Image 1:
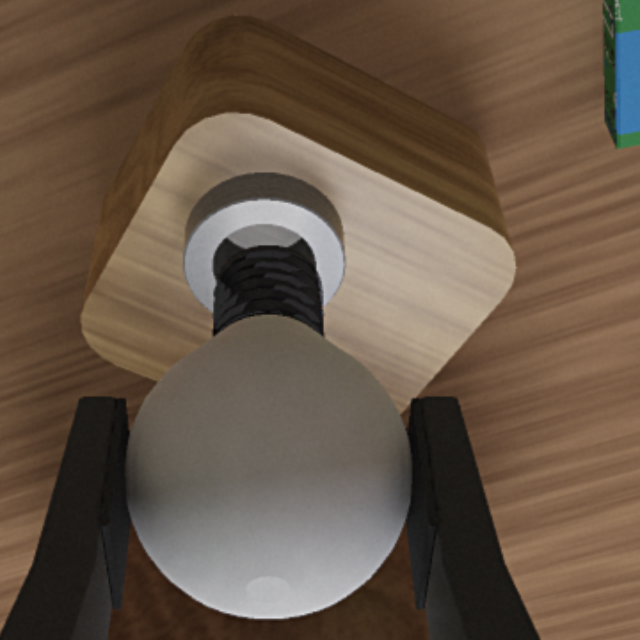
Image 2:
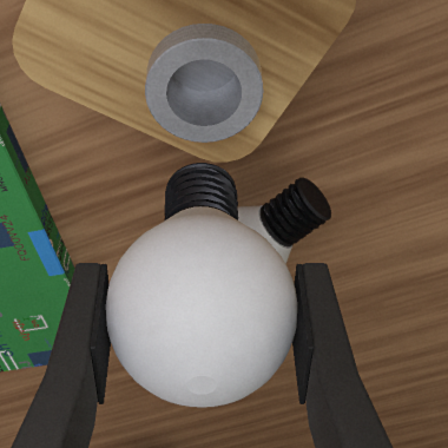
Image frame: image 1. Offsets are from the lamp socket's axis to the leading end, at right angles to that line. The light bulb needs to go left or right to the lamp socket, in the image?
Left
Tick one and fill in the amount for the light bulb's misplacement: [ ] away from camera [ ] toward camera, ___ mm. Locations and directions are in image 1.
Toward camera, 13 mm
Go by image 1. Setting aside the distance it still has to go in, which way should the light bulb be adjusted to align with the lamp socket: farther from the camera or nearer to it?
Farther
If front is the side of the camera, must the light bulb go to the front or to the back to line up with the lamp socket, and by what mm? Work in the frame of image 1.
To the back, 13 mm.
